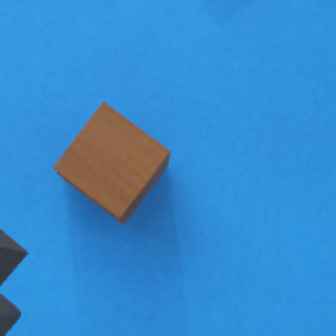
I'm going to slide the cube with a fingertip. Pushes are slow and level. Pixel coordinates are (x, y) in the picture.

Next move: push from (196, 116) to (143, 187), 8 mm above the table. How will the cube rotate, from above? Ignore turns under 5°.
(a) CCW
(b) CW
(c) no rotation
b
